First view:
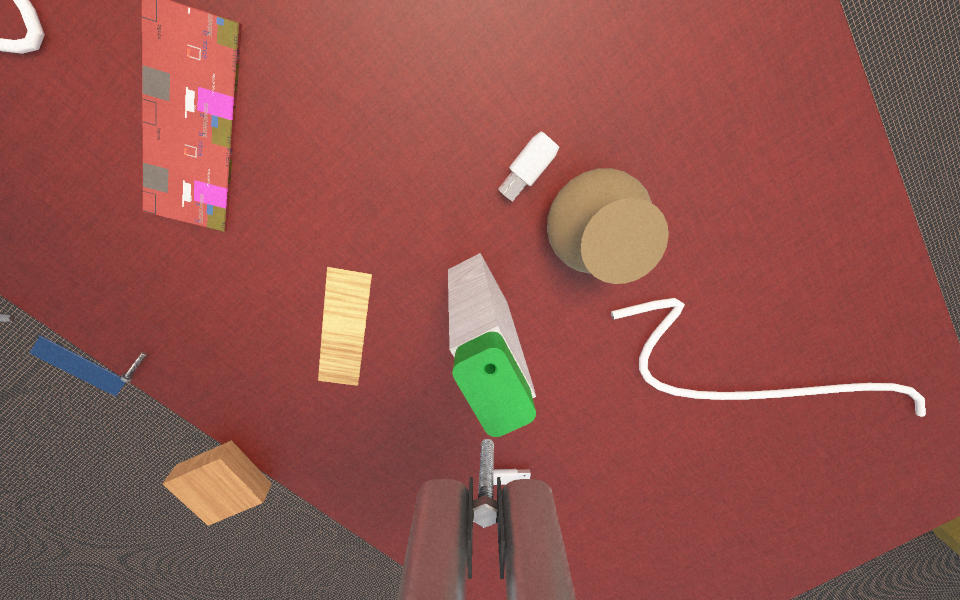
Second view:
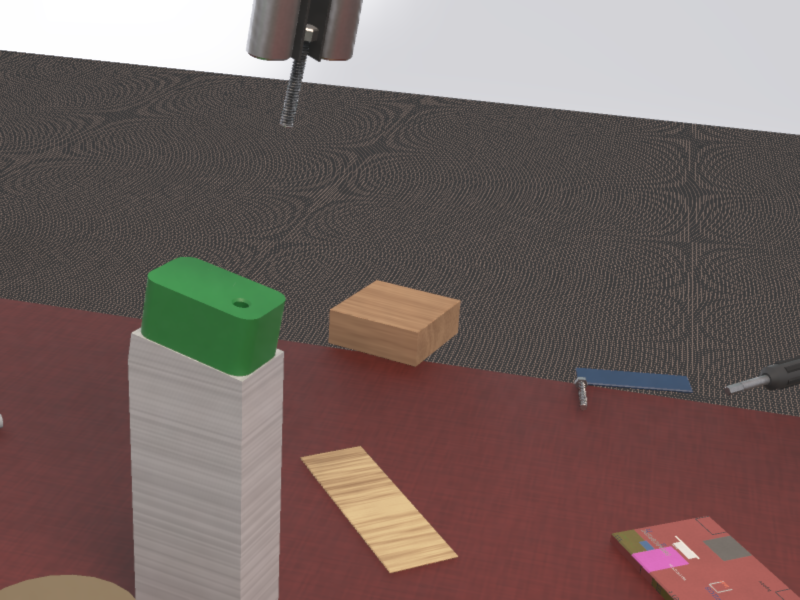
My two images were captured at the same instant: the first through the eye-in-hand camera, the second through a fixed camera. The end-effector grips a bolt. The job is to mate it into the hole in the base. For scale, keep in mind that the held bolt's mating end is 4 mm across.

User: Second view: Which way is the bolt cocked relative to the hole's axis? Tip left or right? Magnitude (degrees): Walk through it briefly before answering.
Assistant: Tip at [286, 125]
30 mm back along its center line: [306, 27]
If it were straight, that would be at [303, 26]
The difference has a component of 3.8 px right
At about 3.52 px/mm, that's 3.8 / 3.52 = 1.1 mm
Its rear end leans asin(1.1 / 30) = 2° that way, so its tip points left
=> Left, 2°
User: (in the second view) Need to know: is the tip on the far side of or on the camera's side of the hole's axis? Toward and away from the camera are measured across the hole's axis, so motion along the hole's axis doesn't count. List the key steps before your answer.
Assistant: The second view: tip at [286, 125], hole at [241, 302]
The first view: tip at [487, 443], hole at [490, 369]
Let g be the gap along the axis, d the offset away from the second view's camera, and s the offset to the right in the second view
s ≈ 4.5 mm
In the second view it looks 54.2 mm out along the axis: 0.89 g + 0.46 d = 54.2
In the first view it looks -2.0 mm across the axis (right is positive): -0.62 d - 0.79 s = -2.0
Solving: g = 62.2 mm, d = -2.5 mm
=> Camera's side
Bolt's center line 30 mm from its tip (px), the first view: [485, 516]
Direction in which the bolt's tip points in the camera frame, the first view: [0.04, -0.27, 0.96]
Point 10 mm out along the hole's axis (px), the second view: [246, 275]
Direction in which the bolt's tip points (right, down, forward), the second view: [-0.24, 0.88, 0.42]
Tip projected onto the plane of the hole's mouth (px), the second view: [254, 308]
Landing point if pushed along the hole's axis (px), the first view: [485, 360]
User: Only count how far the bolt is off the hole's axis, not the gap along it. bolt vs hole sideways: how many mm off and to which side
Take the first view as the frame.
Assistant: 2.1 mm, left
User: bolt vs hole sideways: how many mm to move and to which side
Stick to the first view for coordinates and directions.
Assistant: 2.1 mm, right
